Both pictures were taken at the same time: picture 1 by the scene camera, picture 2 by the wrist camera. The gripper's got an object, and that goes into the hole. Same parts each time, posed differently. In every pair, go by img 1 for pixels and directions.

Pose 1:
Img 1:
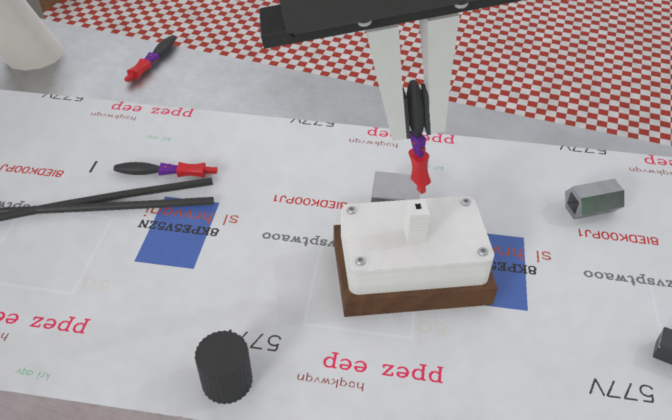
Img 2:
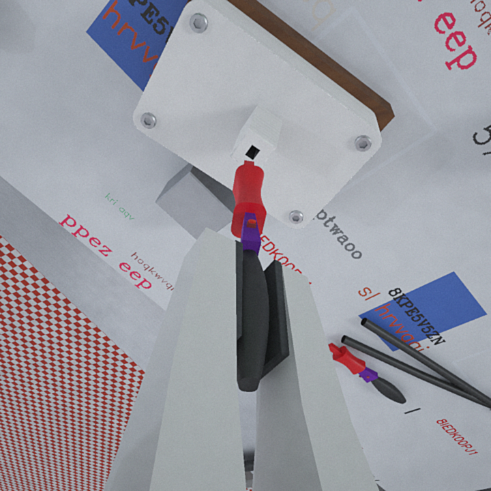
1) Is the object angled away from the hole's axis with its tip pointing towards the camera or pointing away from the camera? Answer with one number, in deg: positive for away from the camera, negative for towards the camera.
4

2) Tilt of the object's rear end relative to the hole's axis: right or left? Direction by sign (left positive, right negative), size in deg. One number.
8

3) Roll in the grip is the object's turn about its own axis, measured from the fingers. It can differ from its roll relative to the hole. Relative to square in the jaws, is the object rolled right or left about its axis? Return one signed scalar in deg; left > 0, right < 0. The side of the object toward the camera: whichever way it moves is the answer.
-24
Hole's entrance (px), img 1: (418, 206)
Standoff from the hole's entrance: 11 mm

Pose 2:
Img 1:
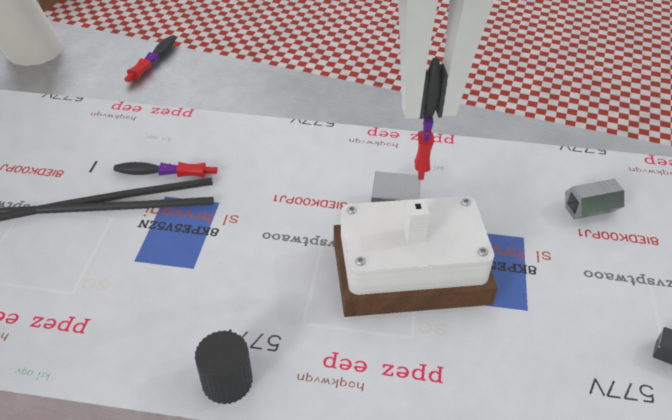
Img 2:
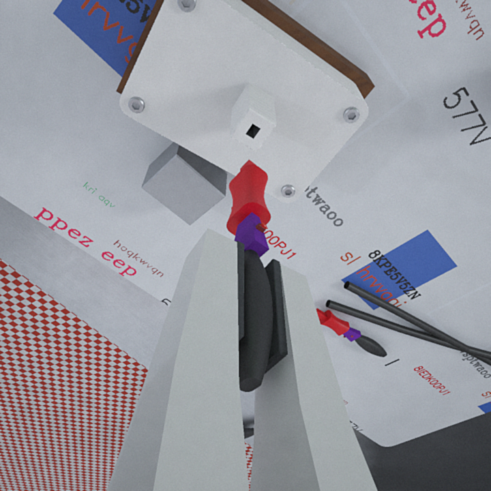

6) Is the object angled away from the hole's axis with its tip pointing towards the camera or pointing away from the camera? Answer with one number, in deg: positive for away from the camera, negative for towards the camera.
0

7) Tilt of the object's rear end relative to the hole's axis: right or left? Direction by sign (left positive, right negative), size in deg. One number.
0

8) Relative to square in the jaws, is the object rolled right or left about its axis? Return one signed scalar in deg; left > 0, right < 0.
8
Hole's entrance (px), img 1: (418, 206)
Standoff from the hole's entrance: 17 mm

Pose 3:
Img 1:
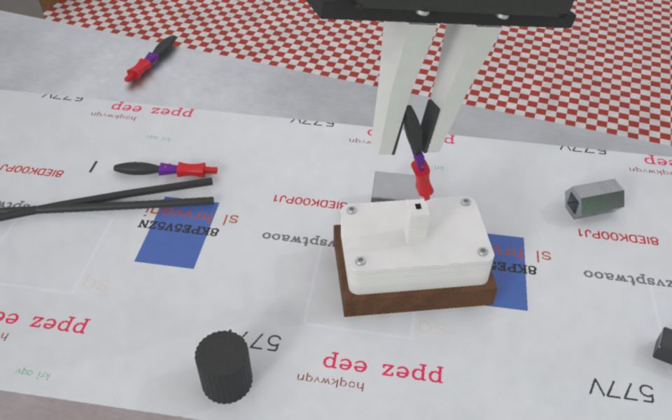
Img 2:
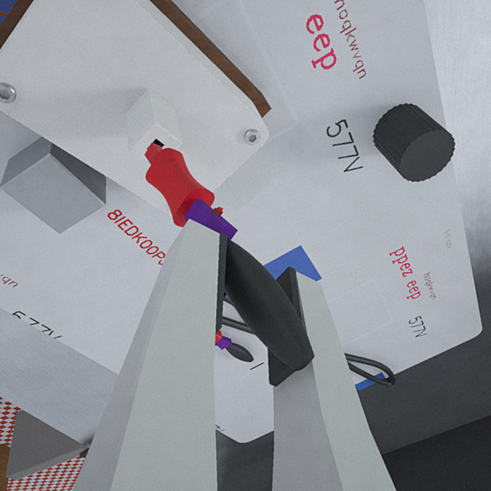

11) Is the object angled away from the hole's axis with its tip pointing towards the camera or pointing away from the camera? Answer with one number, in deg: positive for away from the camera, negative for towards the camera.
13

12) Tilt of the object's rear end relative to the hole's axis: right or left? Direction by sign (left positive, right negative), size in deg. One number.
11

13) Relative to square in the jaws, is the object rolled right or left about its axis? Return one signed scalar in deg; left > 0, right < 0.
3
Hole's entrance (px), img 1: (418, 206)
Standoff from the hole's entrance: 7 mm

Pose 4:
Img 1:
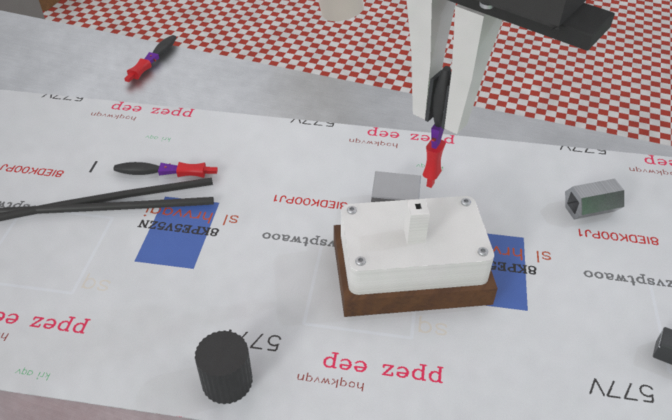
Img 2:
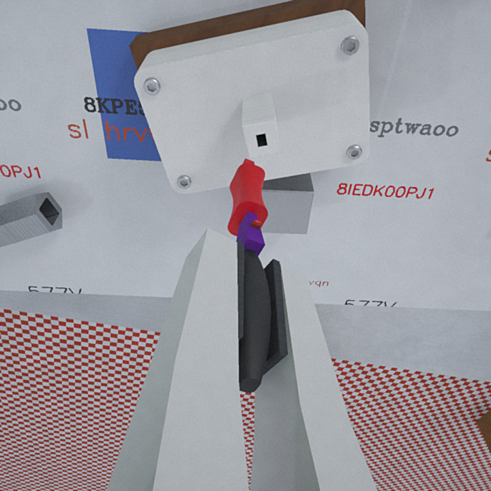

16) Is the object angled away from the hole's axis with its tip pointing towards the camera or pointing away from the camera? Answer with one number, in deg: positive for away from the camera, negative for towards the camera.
0

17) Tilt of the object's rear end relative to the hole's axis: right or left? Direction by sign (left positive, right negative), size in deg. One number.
0

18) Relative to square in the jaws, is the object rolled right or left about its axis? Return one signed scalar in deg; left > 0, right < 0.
-9
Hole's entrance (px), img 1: (418, 206)
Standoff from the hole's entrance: 15 mm
